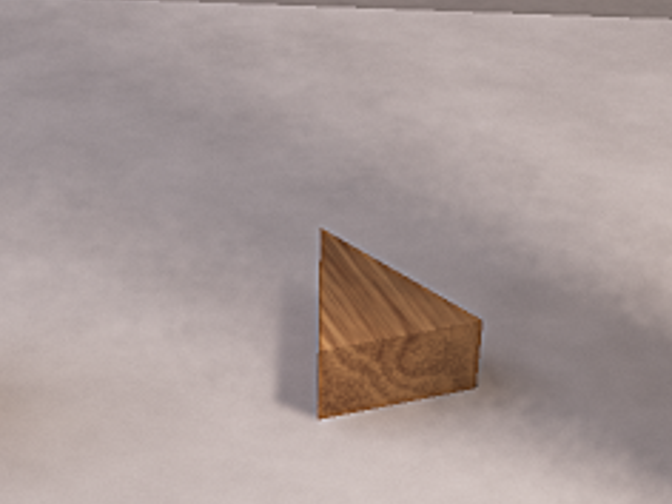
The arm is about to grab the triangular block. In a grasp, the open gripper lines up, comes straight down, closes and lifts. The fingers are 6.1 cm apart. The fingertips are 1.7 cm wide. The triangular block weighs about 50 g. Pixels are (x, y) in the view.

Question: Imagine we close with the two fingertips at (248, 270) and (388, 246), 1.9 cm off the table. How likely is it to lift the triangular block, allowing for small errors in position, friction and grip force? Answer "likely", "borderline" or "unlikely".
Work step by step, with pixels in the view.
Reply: Way in: clear.
The fingers overlap it by 1.2 cm from their tips.
Width at the pads: 0.9 cm
Once gripped, the pads press on it about 20° from head-on.
Weight: about 50 g
Center of mass: (371, 331), 5.0 cm horizontally from the middle of where it's gripped
The pads can hold that.
Answer: likely
